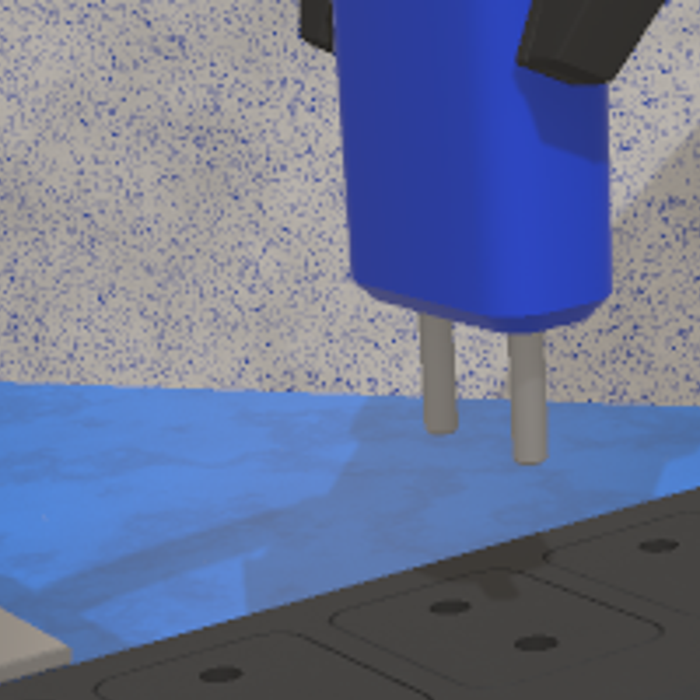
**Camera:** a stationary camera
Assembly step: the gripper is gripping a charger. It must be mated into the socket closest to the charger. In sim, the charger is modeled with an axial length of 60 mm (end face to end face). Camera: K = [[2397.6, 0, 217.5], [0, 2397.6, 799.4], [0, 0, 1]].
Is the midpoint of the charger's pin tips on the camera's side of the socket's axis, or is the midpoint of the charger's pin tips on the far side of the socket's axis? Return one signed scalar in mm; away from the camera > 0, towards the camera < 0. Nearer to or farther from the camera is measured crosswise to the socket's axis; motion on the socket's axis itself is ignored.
0
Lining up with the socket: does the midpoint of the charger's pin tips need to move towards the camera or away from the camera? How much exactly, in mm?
0 mm
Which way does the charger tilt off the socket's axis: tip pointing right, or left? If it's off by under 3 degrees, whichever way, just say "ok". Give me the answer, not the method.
ok
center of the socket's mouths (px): (491, 625)
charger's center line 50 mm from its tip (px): (465, 31)
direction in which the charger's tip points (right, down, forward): [0.09, 0.91, 0.41]
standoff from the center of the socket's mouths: 24 mm
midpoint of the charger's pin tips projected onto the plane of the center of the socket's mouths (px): (494, 626)
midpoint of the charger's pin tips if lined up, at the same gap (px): (482, 445)
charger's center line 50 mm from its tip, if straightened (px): (463, 30)
